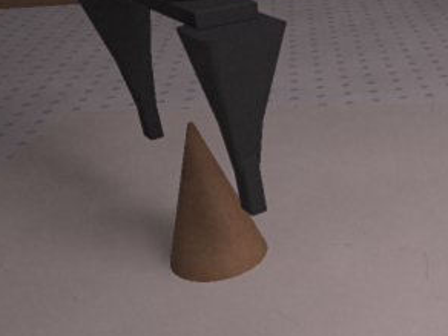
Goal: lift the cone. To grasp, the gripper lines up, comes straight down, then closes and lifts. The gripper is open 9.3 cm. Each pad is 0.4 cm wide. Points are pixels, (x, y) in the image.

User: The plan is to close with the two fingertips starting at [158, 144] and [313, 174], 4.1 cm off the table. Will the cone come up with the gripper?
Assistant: No
